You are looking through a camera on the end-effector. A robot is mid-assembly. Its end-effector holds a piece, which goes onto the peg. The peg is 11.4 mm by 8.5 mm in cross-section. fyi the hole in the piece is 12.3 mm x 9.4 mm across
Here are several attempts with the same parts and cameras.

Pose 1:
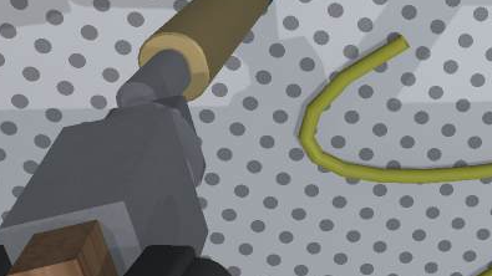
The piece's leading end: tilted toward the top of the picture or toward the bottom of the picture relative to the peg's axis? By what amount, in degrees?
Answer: 1.4 degrees down
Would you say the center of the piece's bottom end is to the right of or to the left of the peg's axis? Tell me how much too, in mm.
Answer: 6 mm right
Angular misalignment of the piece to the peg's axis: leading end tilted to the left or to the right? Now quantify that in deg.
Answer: 8.2 degrees left
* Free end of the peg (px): (136, 109)

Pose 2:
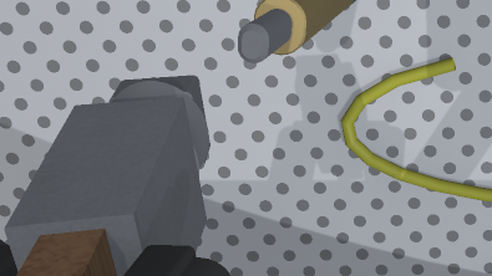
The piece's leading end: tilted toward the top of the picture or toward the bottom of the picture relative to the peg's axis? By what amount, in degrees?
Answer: 9.7 degrees up
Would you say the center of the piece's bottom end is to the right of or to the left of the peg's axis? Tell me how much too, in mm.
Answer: 0 mm
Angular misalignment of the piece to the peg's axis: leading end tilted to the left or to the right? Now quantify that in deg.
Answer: 11.8 degrees left
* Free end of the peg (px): (251, 44)
